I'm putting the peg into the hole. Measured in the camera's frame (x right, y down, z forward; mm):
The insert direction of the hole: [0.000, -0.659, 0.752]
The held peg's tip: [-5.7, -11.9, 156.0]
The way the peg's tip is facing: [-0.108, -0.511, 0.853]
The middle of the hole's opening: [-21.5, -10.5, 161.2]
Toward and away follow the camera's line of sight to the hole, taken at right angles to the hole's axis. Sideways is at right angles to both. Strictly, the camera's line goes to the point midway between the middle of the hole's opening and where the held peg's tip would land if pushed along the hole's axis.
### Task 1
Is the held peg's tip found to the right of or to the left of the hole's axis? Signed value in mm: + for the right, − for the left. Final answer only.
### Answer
15

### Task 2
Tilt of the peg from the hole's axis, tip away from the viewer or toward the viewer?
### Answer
away

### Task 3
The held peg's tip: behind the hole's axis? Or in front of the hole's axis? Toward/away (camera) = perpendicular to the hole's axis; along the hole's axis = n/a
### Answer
in front

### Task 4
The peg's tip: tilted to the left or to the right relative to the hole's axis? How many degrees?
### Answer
left, 5°
